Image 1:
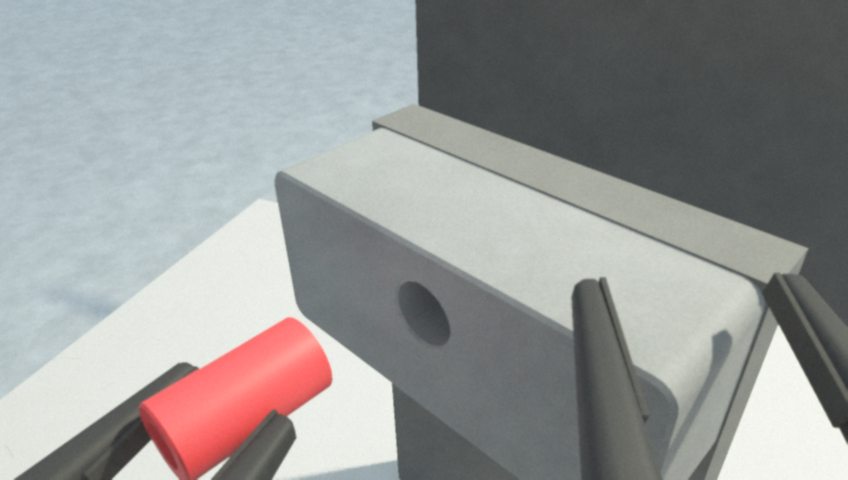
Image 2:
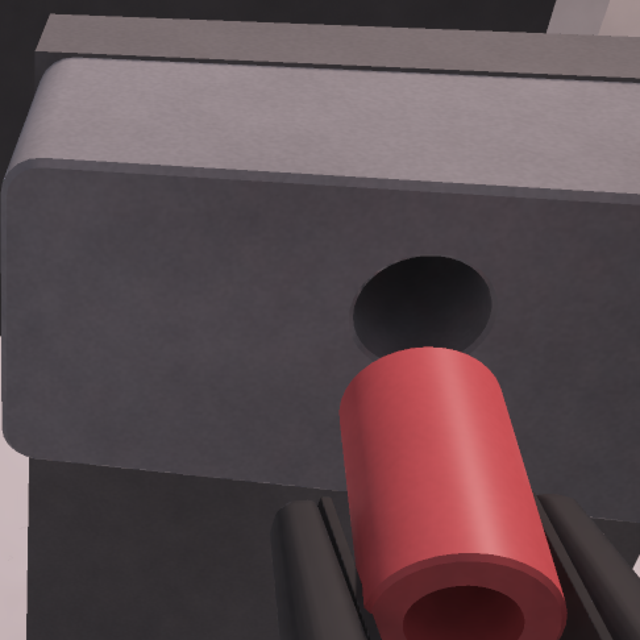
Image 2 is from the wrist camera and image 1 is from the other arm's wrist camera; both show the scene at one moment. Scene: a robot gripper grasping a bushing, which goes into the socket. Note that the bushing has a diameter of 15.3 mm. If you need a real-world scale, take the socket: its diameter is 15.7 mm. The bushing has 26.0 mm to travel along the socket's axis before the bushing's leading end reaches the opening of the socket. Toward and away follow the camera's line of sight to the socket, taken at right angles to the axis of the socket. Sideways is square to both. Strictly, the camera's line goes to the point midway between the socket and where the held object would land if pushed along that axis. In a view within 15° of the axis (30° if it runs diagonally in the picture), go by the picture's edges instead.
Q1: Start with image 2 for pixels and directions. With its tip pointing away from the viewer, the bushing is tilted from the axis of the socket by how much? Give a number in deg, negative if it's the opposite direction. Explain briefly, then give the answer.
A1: If it were straight, the bushing would be seen about 38° from end-on
It's seen about 38° from end-on
Its back end leans 38 - 38 = 0°
So: 0

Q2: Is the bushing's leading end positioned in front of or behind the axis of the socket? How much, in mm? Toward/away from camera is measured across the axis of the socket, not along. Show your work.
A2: Image 2: tip at (419, 410), socket at (421, 315)
Image 1: tip at (306, 352), socket at (421, 315)
Let g be the gap along the axis, d the offset away from image 2's camera, and s the offset to the right in image 2
s ≈ -2.3 mm
In image 2 it looks 9.3 mm out along the axis: 0.55 g + 0.83 d + 0.01 s = 9.3
In image 1 it looks 21.7 mm out along the axis: 0.85 g + 0.25 d - 0.46 s = 21.7
Solving: g = 26.1 mm, d = -6.0 mm
So: In front, 6.0 mm

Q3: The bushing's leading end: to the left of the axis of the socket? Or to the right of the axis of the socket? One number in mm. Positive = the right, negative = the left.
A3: -2.3
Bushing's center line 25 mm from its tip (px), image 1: (183, 431)
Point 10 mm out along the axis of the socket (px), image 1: (386, 339)
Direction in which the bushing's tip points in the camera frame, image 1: [0.70, -0.42, 0.58]
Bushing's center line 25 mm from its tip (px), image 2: (455, 591)
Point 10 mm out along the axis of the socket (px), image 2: (432, 362)
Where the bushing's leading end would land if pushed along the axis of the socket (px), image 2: (392, 278)
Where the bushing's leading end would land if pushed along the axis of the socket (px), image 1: (406, 288)
